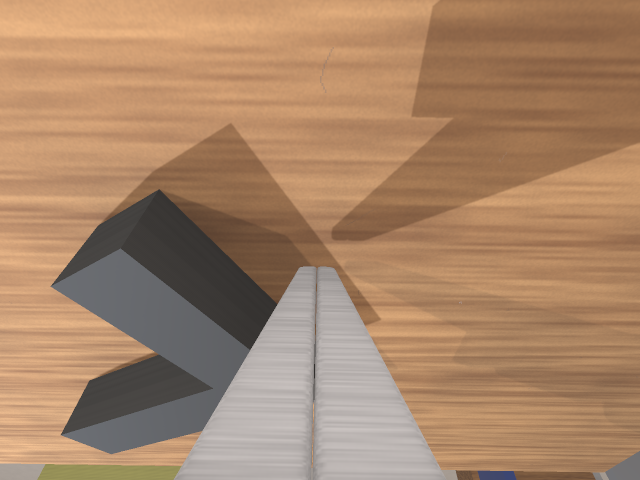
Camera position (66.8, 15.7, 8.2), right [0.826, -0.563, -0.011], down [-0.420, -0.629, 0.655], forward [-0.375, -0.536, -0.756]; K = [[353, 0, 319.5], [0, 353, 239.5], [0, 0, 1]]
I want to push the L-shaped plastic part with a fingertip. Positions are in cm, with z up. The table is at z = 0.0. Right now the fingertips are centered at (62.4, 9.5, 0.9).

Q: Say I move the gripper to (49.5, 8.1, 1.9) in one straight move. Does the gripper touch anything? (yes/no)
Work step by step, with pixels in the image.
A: Path of the gripper's tip: (316, 271) to (90, 420)
Height above the table: 0.9 cm to 1.9 cm
After 1.8 cm, a finger hits the L-shaped plastic part at (237, 341).
Answer: yes

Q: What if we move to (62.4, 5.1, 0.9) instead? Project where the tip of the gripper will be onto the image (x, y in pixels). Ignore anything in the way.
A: (385, 342)

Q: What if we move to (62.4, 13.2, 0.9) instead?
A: (228, 181)
